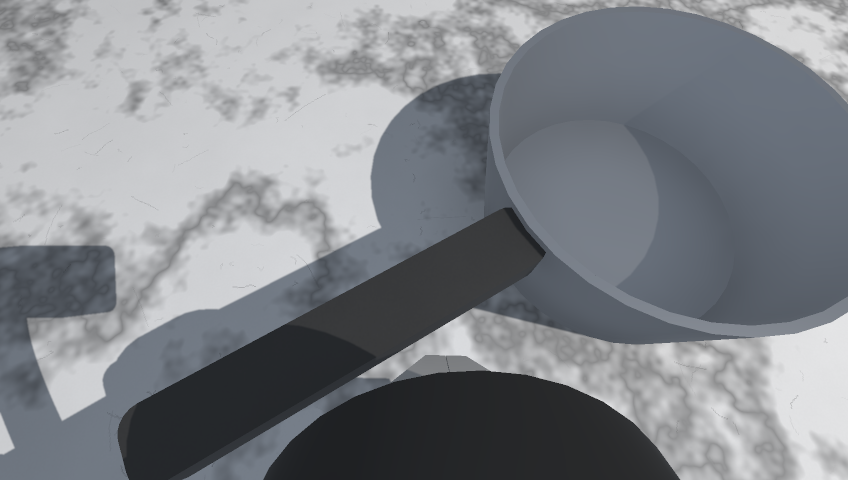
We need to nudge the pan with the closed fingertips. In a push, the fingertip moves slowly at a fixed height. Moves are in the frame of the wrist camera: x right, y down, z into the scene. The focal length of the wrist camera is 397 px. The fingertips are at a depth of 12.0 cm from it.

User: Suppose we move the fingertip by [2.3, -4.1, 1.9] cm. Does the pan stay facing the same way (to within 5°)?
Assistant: No
